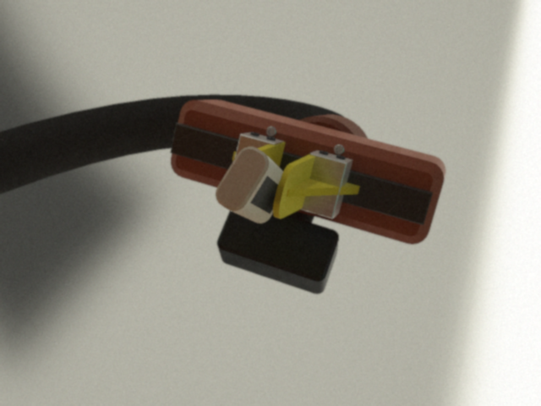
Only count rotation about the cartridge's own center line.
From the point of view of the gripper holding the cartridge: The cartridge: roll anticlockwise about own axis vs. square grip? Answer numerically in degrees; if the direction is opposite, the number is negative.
15.2
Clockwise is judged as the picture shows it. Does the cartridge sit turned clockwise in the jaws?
yes
